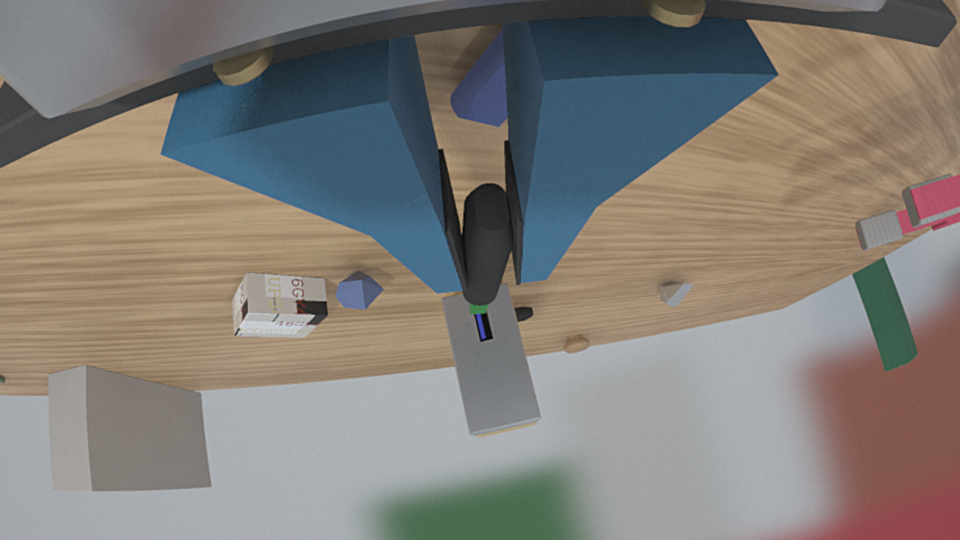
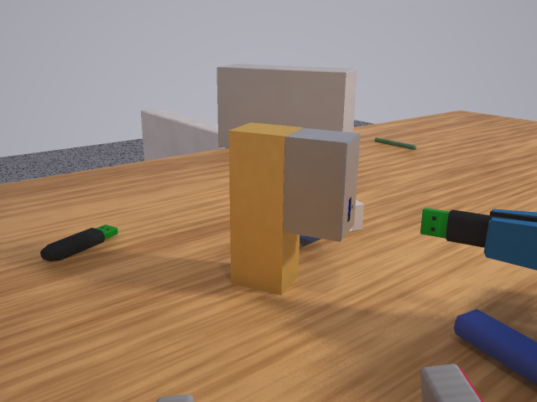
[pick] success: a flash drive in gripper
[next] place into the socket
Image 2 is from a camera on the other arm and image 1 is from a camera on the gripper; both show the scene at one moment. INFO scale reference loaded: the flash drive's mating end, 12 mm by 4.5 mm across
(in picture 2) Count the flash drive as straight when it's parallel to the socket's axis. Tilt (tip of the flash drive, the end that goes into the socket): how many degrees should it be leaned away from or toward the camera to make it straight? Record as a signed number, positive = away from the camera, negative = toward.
-7°
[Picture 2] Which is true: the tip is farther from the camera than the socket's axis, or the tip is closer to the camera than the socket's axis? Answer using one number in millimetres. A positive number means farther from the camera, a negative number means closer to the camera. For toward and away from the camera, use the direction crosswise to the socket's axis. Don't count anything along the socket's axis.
0.0
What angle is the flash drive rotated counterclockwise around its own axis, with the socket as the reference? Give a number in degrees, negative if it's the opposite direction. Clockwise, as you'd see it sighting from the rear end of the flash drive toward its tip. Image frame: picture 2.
-6
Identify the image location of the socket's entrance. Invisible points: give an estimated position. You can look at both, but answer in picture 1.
(483, 323)
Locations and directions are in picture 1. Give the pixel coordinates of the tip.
(475, 292)
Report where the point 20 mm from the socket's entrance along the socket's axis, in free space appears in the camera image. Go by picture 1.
(479, 308)
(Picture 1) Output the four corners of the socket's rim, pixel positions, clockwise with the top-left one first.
(472, 308), (485, 305), (493, 339), (480, 342)
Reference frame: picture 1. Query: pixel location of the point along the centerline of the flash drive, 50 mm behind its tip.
(491, 208)
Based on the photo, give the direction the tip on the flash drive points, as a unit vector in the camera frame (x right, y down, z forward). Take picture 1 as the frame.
[-0.06, 0.35, 0.94]
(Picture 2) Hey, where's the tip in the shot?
(422, 220)
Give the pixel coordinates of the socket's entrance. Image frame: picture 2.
(349, 209)
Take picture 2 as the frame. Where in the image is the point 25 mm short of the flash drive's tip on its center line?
(478, 230)
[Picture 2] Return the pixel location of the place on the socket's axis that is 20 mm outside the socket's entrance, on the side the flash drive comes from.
(389, 215)
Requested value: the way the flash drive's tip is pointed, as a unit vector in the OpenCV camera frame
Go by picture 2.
[-0.86, -0.15, 0.50]
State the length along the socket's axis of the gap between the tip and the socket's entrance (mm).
35.4 mm
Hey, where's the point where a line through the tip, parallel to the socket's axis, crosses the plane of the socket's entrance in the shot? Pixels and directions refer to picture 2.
(349, 209)
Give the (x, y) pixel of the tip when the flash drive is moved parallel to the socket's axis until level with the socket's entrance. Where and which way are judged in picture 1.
(483, 324)
